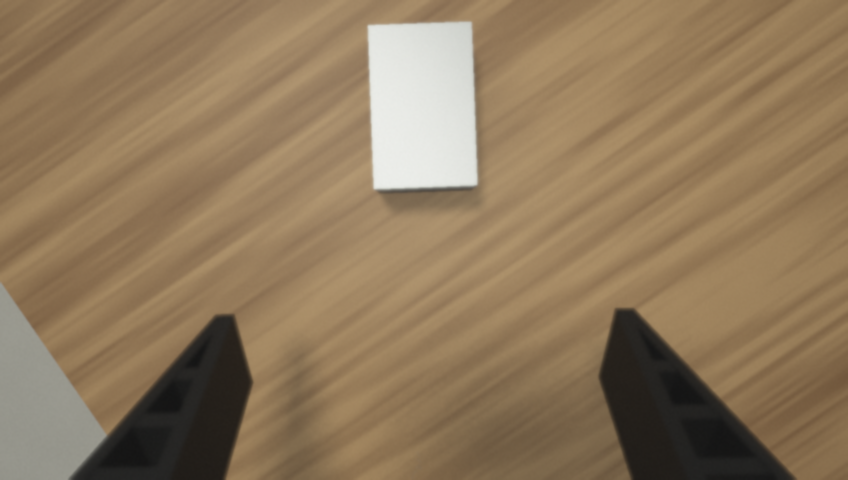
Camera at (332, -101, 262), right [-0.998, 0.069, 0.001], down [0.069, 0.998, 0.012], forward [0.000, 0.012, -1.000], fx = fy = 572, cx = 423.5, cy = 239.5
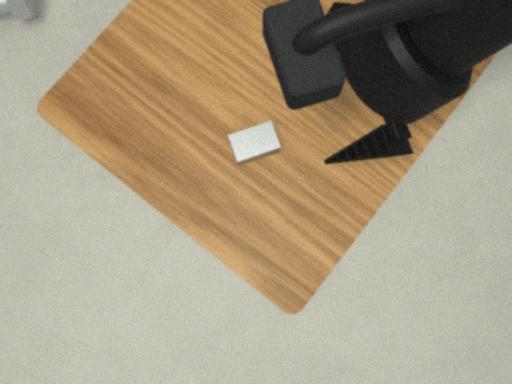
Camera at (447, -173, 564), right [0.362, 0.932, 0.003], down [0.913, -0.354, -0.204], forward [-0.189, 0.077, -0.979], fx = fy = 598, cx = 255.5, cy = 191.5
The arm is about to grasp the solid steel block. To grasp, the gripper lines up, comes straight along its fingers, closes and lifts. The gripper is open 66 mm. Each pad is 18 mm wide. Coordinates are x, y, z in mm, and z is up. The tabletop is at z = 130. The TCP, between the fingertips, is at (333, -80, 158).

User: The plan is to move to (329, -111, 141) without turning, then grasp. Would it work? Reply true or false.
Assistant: true

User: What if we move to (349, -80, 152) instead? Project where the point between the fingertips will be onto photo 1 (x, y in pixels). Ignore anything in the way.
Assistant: (340, 346)

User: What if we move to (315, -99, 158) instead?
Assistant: (517, 238)

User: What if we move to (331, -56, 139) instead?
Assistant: (439, 440)

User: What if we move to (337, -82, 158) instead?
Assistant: (398, 336)
